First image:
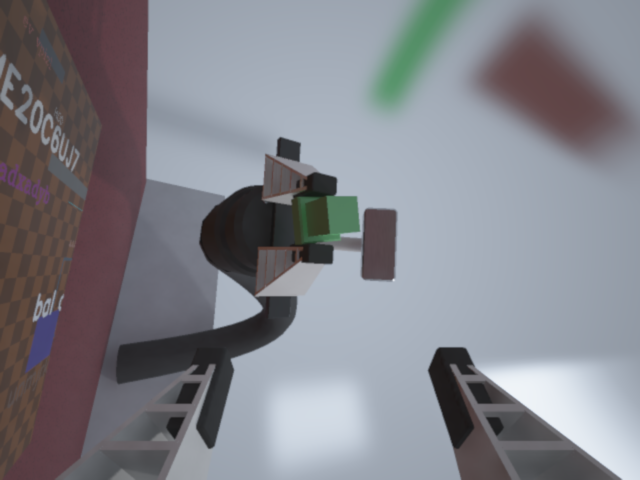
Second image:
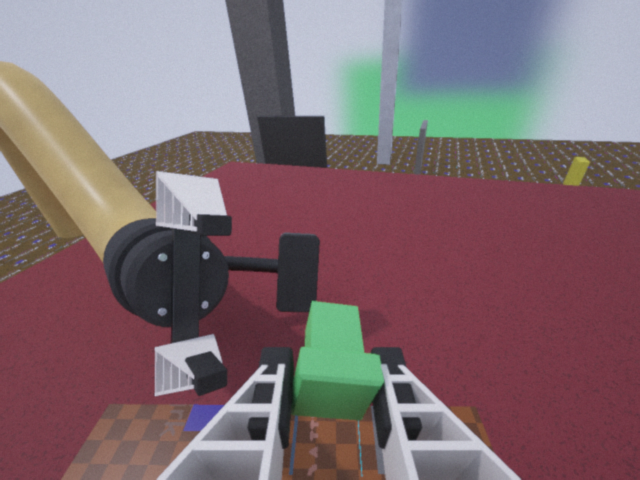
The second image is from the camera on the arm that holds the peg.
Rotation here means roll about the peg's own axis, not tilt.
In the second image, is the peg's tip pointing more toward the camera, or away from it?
away

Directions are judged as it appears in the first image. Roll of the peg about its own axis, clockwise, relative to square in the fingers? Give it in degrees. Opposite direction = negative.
-10
